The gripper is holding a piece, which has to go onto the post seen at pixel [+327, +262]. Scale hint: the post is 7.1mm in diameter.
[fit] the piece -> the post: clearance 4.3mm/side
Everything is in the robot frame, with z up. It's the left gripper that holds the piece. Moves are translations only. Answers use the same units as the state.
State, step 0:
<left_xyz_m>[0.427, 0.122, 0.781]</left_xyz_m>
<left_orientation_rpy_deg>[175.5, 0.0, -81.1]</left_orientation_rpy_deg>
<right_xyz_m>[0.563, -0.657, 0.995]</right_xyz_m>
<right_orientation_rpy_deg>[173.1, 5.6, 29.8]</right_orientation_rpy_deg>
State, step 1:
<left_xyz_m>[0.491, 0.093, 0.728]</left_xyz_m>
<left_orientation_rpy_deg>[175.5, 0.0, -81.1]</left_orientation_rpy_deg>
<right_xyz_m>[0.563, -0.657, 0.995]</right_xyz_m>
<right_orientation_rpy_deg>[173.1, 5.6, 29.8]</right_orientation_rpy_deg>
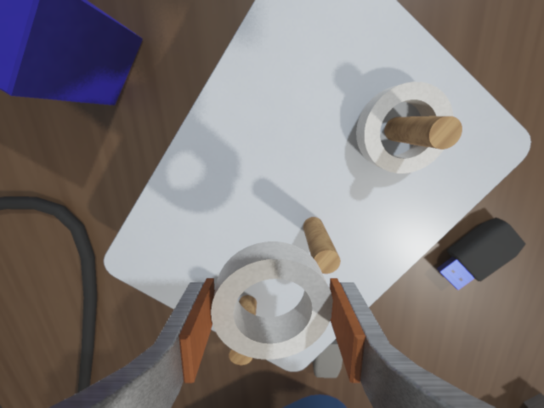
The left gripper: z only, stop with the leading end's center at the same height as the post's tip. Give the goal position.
[0.491, 0.093, 0.719]

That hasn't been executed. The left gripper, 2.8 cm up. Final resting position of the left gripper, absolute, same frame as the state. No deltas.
[0.491, 0.093, 0.756]
